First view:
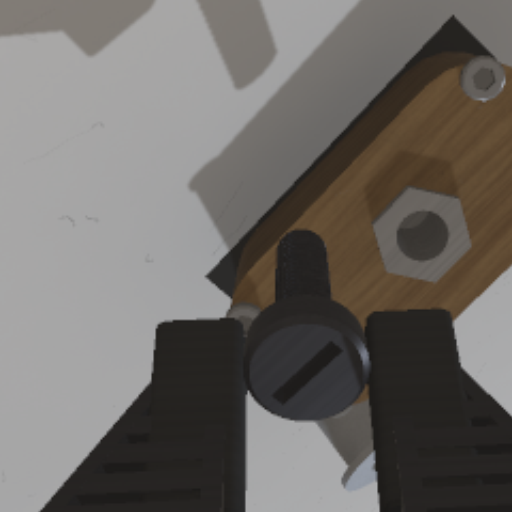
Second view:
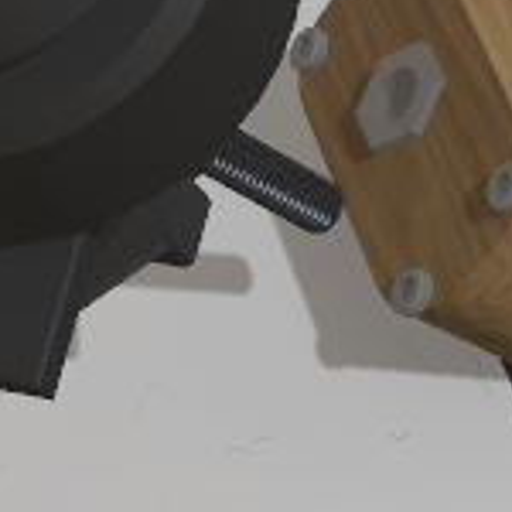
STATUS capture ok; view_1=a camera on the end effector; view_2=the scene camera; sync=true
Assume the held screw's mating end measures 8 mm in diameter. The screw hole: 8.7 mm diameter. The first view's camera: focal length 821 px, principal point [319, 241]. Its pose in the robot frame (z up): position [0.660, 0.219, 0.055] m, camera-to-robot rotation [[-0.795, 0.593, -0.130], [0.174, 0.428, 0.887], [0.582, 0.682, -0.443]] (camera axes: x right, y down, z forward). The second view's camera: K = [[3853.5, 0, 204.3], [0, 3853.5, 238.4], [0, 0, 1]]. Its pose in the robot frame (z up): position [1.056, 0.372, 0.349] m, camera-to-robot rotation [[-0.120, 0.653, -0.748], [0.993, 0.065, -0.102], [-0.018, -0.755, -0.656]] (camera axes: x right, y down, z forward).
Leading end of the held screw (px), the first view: [301, 250]
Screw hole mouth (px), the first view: [422, 236]
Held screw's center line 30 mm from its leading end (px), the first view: [305, 355]
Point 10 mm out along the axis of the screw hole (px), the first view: [432, 254]
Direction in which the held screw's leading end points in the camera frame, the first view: [-0.04, -0.42, 0.91]
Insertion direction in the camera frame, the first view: [-0.03, -0.28, 0.96]
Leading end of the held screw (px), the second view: [324, 209]
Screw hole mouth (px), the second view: [395, 95]
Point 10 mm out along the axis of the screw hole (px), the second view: [343, 68]
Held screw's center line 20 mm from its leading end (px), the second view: [230, 156]
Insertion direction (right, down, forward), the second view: [0.76, 0.35, 0.55]
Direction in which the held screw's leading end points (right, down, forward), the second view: [0.67, 0.36, 0.65]
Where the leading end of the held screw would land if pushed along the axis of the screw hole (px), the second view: [358, 226]
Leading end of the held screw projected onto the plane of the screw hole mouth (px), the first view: [300, 239]
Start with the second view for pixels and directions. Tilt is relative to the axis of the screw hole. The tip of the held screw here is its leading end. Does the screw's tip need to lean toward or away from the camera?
It needs to lean toward the camera.
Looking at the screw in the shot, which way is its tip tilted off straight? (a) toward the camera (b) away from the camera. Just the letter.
b
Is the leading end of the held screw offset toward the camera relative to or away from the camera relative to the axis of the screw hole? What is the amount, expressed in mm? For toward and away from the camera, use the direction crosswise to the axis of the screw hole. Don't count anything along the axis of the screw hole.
Toward, 6.3 mm
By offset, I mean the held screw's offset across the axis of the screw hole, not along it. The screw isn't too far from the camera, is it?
No, it isn't.
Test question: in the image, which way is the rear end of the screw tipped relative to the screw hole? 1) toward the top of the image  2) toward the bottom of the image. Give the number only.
1
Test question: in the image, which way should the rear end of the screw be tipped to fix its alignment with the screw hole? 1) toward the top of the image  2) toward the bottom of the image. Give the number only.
2
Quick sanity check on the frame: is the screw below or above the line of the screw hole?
Below
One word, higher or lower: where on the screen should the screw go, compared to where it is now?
higher
